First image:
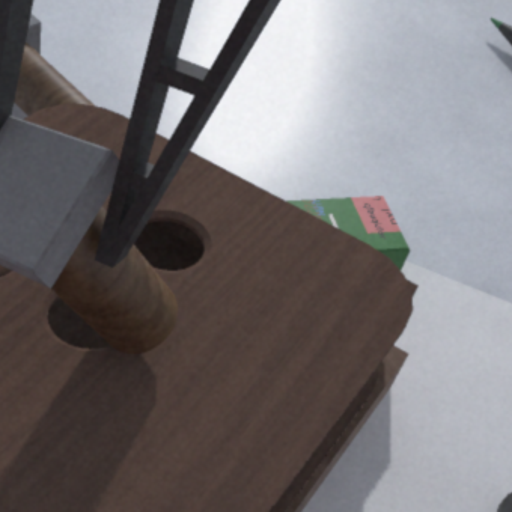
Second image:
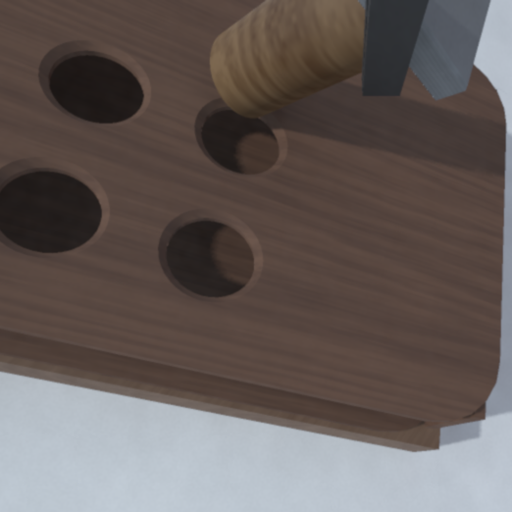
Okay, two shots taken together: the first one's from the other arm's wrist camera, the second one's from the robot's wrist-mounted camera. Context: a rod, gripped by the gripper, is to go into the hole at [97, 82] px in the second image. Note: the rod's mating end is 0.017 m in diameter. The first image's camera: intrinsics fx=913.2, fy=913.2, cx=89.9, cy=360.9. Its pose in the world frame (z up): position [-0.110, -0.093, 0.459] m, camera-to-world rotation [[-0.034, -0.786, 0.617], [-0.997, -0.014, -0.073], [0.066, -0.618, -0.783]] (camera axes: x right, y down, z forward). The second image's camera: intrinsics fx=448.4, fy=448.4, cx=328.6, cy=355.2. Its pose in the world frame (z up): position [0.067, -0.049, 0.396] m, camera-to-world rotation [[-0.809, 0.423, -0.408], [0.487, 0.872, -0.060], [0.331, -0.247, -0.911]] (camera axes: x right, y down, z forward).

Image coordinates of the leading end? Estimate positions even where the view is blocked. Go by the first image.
x=143, y=320

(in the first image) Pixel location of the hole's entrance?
x=167, y=240

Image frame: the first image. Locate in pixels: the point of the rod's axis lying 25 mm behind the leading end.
x=93, y=267

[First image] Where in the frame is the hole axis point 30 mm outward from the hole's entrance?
x=186, y=136

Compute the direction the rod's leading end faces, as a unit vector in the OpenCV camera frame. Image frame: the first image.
[0.42, 0.37, 0.83]

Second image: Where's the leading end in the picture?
x=240, y=78

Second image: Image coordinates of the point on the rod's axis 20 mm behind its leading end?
x=297, y=45

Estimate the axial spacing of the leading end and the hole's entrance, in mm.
4

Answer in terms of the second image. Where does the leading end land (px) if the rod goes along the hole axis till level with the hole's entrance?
x=237, y=91

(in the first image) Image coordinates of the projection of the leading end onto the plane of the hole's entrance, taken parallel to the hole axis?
x=141, y=331

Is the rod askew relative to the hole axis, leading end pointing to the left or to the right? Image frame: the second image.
Left

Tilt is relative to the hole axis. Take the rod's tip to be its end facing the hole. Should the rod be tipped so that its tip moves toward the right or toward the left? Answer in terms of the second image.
Its tip should move toward the right.

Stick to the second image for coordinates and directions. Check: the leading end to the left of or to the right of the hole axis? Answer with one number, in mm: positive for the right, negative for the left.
29

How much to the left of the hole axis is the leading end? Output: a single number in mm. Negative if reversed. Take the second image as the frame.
-29

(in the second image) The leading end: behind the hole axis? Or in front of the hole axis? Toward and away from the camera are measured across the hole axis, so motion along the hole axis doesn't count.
Behind

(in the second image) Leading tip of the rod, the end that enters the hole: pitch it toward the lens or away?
Toward the lens

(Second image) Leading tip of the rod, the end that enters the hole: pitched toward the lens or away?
Away
